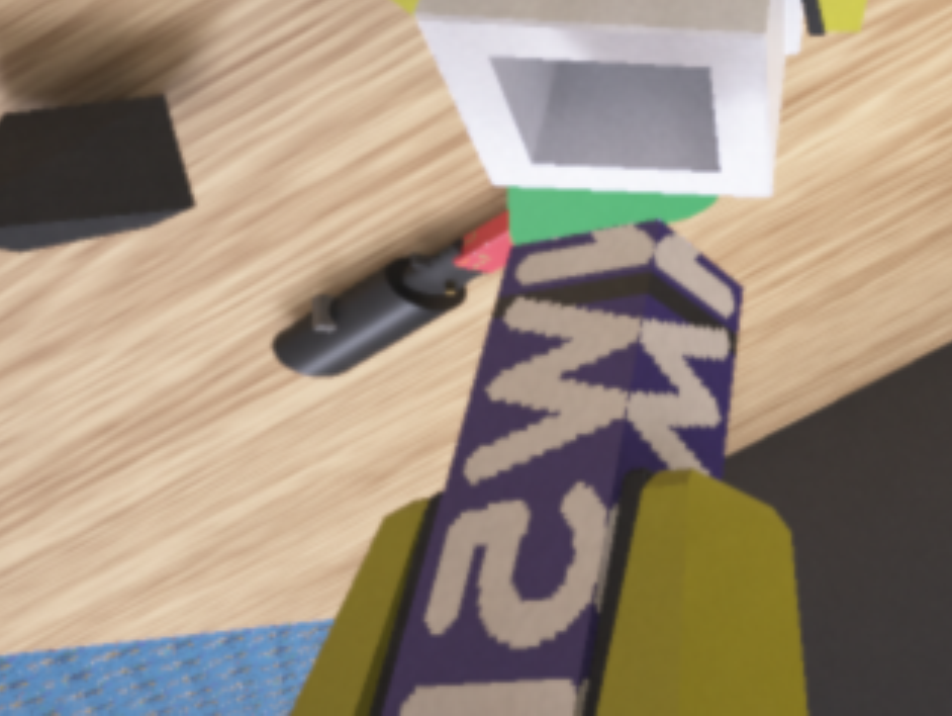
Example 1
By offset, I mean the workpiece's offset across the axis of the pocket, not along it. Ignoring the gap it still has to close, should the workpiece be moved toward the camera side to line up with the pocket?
Yes
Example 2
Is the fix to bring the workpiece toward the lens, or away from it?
Toward the lens, 4 mm.
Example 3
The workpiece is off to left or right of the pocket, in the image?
Right
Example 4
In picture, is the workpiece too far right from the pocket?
Yes
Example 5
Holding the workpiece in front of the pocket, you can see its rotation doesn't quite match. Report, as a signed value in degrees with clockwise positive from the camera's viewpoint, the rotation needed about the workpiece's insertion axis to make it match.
+25.5 degrees
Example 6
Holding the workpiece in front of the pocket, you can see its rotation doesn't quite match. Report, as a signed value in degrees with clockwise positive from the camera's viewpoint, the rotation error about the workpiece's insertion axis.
-25.5 degrees
